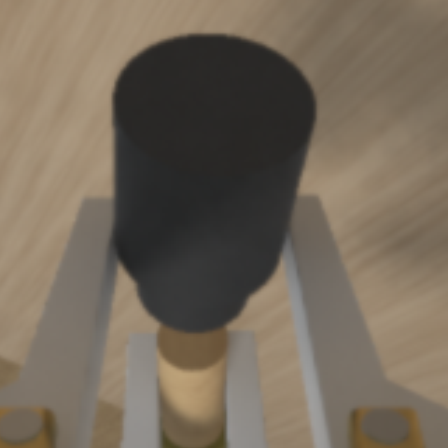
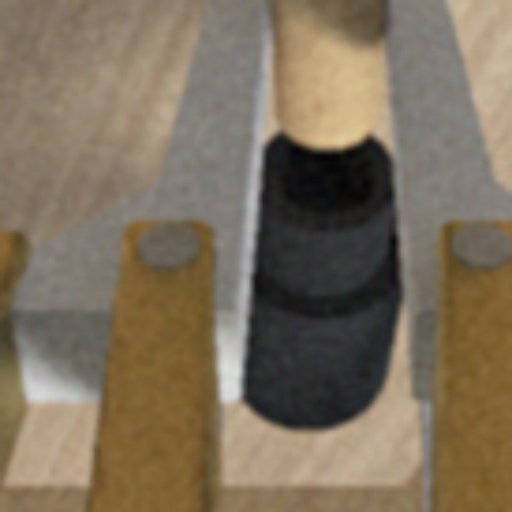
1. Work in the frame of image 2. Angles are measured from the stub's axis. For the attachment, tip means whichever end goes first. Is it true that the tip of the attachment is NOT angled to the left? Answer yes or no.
yes

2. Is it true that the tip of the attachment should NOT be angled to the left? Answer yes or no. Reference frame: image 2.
no

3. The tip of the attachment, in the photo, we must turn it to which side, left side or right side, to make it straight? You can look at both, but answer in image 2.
left

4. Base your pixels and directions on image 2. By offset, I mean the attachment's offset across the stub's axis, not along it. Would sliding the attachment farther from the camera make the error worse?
Yes
